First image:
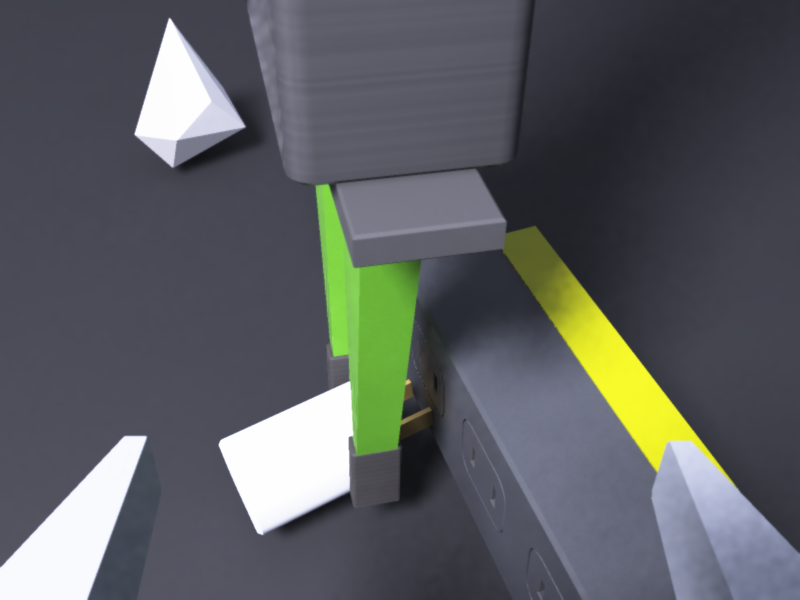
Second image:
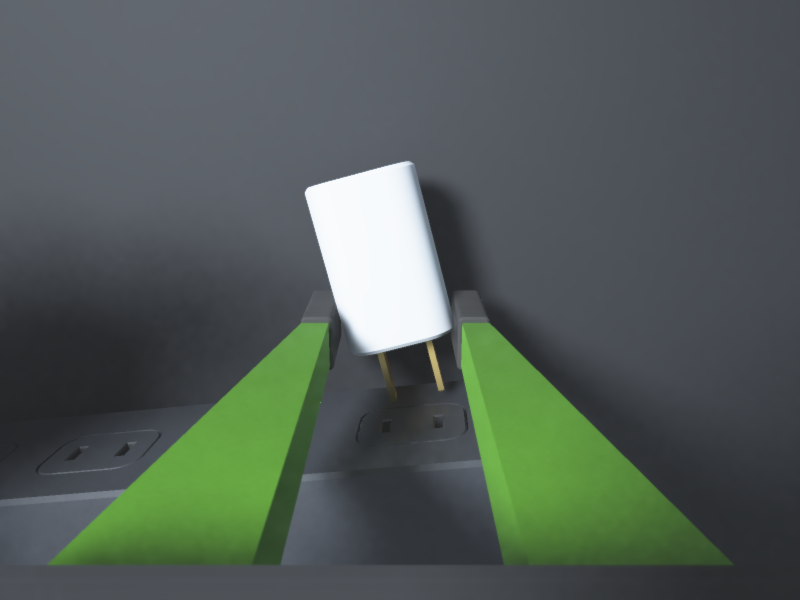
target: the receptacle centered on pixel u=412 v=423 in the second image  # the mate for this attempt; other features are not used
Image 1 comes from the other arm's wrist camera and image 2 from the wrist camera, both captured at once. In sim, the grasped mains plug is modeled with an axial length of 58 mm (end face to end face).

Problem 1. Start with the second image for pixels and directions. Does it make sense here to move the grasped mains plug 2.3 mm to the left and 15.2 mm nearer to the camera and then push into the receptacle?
No. Swing the grasped mains plug's back end 8° to the right and 4° nearer to the camera, pivoting on its tip. Roll it 3° clockwise, as seen from its back end. Then make that move, and guide it straight in.
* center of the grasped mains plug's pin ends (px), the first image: (422, 401)
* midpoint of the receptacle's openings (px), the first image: (427, 367)
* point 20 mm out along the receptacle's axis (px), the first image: (359, 386)
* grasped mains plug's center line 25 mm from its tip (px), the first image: (346, 437)
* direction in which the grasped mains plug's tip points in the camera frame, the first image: [0.88, -0.38, 0.28]
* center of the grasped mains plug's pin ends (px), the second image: (417, 393)
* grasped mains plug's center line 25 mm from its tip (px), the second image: (393, 302)
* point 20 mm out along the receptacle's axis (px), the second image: (402, 344)
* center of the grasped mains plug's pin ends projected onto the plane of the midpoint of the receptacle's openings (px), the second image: (418, 398)
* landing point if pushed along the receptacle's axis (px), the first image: (426, 399)

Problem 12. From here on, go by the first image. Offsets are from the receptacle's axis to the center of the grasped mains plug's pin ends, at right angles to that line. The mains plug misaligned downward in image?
Yes

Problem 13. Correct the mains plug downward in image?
No
